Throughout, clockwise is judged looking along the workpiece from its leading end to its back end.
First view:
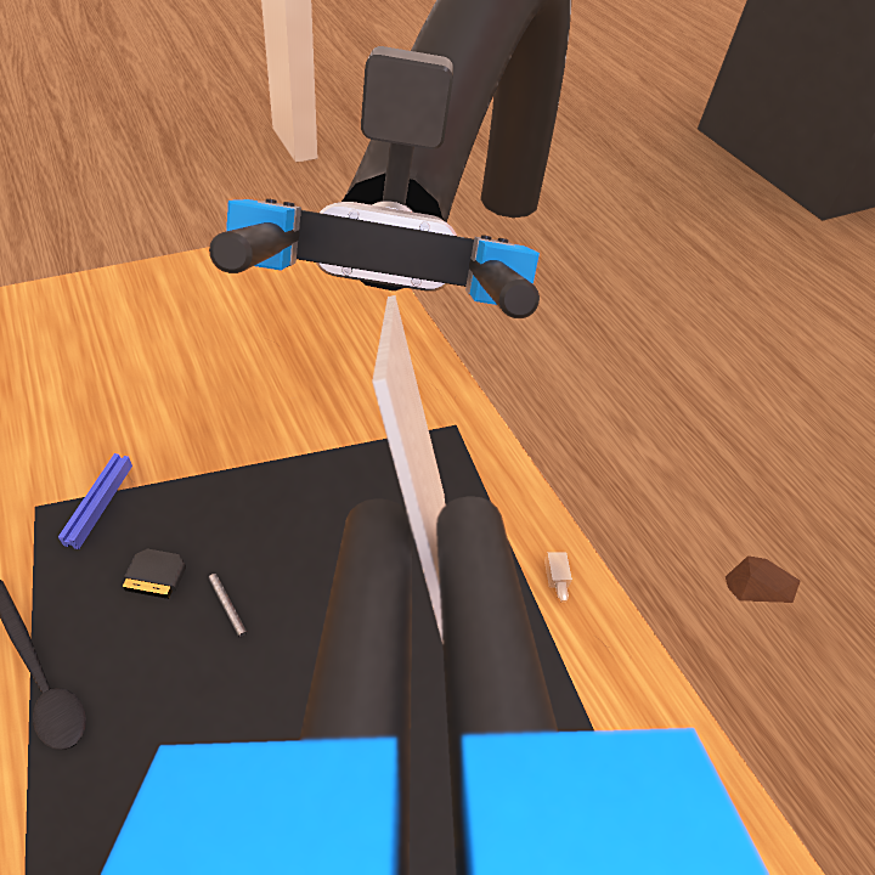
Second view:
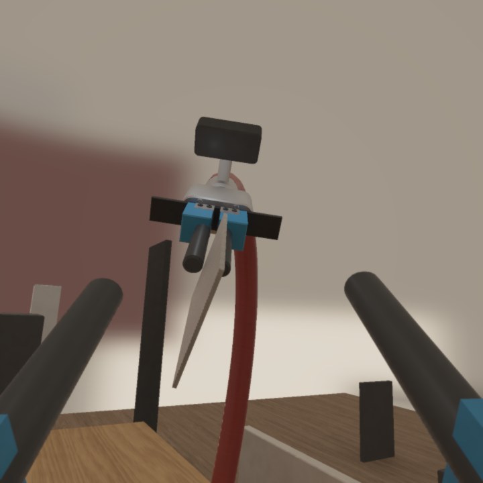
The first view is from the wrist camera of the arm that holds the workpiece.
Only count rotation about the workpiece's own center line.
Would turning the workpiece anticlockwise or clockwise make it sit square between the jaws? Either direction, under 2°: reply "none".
anticlockwise
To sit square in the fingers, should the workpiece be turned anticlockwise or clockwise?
anticlockwise
